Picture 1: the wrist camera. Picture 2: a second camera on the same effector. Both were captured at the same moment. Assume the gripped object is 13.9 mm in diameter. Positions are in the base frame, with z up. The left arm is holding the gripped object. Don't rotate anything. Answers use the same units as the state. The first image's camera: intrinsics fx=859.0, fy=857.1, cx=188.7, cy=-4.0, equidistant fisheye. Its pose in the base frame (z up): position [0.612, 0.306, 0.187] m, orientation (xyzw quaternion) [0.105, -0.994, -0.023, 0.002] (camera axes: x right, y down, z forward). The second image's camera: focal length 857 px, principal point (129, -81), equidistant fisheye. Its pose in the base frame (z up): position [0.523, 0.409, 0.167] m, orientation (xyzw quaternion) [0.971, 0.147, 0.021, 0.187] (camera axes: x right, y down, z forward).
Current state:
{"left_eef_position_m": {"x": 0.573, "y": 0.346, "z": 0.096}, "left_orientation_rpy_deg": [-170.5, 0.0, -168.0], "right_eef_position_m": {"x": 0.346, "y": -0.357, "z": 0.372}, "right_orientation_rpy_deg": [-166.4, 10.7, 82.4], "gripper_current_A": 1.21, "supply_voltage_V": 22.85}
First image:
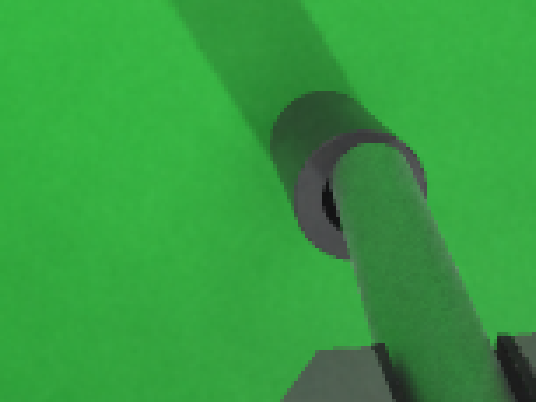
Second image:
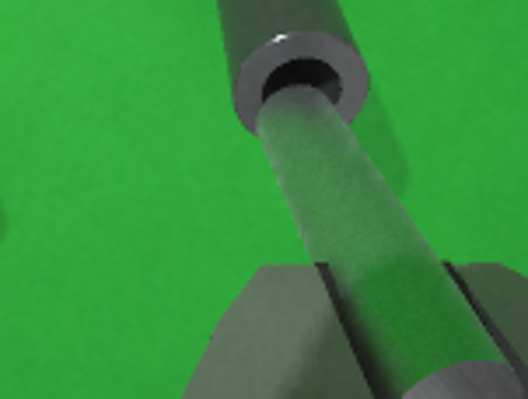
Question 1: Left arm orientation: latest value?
[-170.5, 0.0, -168.0]

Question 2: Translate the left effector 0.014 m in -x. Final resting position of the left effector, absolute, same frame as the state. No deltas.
{"x": 0.559, "y": 0.346, "z": 0.096}
